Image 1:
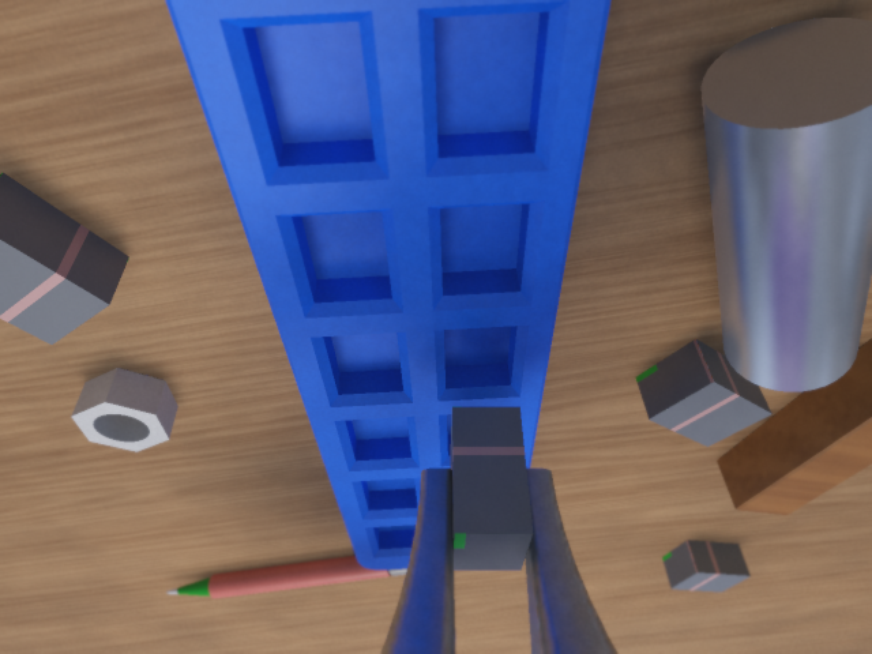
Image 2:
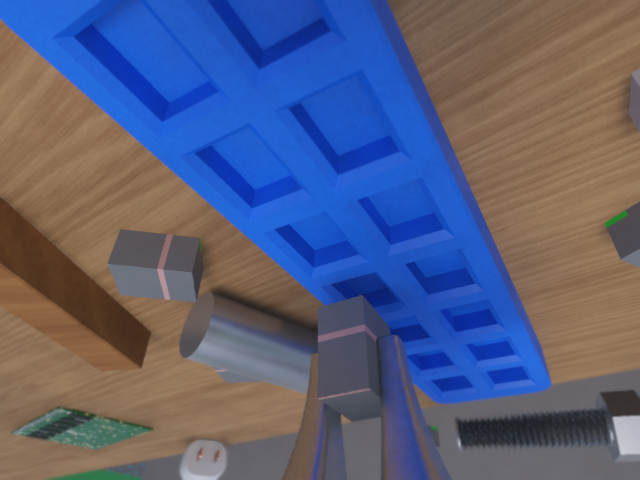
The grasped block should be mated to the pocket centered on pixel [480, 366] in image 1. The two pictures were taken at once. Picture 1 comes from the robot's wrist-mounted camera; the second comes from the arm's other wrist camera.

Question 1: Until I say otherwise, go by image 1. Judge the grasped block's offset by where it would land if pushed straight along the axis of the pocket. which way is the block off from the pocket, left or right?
left
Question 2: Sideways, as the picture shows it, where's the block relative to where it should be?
Too far left
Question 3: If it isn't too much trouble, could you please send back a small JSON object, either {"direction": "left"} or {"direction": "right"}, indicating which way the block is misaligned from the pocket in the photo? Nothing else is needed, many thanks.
{"direction": "left"}
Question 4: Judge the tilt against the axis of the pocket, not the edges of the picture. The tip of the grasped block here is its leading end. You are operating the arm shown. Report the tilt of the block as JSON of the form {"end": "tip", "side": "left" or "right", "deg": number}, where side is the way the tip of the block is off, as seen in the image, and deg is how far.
{"end": "tip", "side": "right", "deg": 3}
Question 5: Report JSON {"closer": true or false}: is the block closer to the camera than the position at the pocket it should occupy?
{"closer": false}
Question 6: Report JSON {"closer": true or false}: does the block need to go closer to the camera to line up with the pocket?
{"closer": true}
